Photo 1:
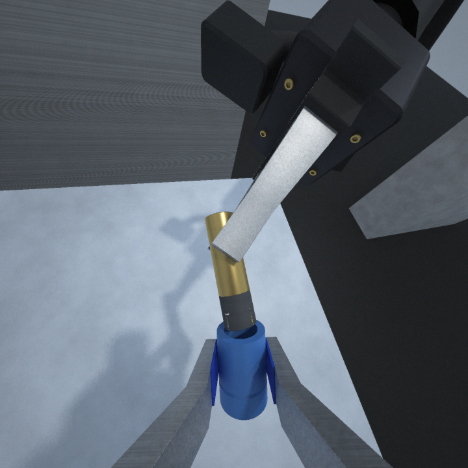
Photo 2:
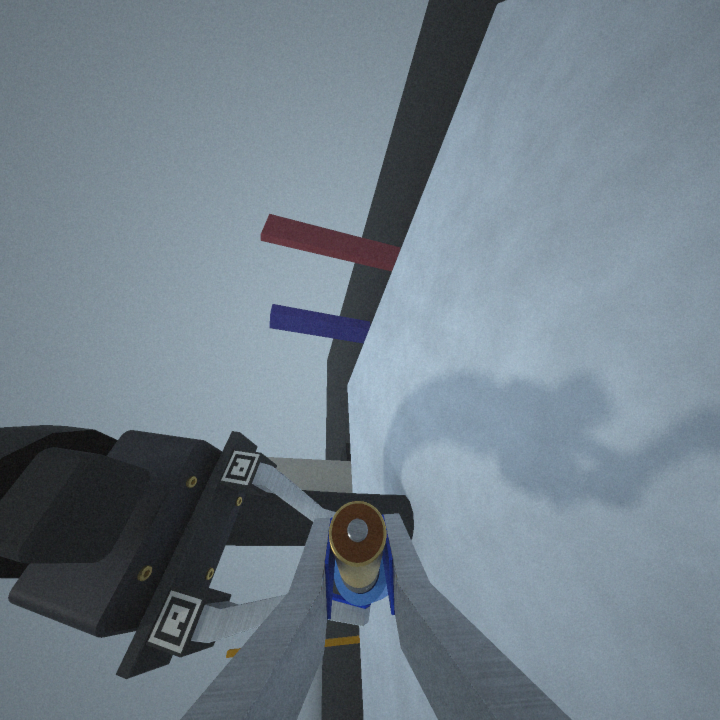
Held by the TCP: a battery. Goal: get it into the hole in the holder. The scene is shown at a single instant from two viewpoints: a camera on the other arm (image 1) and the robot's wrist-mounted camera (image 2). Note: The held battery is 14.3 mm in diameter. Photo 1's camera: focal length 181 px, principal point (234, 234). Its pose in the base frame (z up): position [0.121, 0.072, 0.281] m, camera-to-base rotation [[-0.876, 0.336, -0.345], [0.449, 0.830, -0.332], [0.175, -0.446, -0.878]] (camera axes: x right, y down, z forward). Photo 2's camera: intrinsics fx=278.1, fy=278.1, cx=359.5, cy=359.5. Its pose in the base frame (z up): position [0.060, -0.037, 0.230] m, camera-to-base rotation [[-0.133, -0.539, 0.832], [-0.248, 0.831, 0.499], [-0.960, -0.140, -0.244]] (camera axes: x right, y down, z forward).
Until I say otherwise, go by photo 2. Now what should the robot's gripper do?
Tilt the battery's rear end 11 degrees left and 7 degrees down in the image, pivoting on its tip. Then slide it straight in.
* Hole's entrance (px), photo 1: (240, 328)
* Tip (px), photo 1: (240, 324)
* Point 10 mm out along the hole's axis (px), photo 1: (239, 306)
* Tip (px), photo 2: (359, 568)
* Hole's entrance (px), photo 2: (360, 568)
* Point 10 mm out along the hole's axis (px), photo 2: (354, 567)
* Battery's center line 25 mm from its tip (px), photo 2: (358, 553)
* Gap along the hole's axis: 1.9 mm
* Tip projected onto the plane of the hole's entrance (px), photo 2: (360, 568)
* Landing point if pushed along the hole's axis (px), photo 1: (240, 328)
